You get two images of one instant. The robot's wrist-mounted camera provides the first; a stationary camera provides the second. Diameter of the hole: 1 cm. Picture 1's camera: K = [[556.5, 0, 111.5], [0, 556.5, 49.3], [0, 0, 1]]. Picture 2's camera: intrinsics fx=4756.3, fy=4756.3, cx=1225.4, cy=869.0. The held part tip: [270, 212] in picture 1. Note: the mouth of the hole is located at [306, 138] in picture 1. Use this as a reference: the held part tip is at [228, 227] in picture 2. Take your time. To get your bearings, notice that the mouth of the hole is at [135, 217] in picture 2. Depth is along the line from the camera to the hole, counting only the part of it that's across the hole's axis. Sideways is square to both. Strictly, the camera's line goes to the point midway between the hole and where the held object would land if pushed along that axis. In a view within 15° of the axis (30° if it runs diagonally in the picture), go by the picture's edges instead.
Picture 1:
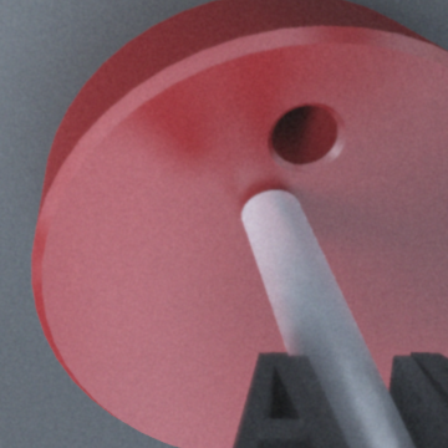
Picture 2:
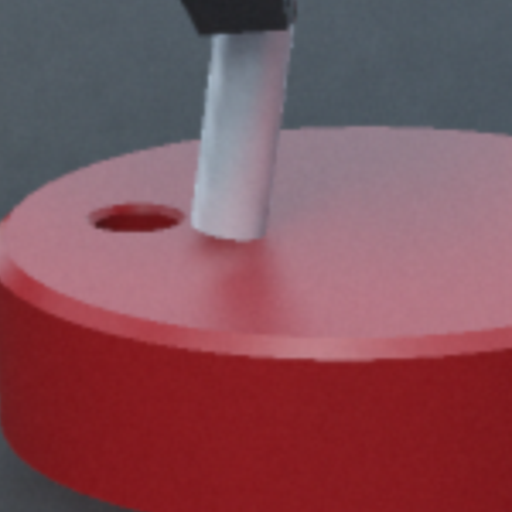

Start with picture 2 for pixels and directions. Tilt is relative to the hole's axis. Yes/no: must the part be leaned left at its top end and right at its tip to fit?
yes
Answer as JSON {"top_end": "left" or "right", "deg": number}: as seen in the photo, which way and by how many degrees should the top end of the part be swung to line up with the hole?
{"top_end": "left", "deg": 10}
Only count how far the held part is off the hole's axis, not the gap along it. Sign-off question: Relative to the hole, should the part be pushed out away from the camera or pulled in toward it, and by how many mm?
Out away from the camera, 7.4 mm
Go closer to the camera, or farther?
Farther.
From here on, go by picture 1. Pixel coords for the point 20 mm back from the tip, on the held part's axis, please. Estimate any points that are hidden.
[319, 331]
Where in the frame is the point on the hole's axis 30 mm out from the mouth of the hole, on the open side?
[414, 285]
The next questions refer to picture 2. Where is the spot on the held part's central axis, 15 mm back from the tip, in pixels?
[244, 107]
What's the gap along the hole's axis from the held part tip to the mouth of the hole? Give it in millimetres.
0.9 mm
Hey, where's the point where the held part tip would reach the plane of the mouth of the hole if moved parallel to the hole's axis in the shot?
[229, 234]
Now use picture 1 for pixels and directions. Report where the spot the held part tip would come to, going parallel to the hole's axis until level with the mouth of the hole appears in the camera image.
[269, 208]
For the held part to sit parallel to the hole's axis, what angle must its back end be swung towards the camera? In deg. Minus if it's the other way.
9
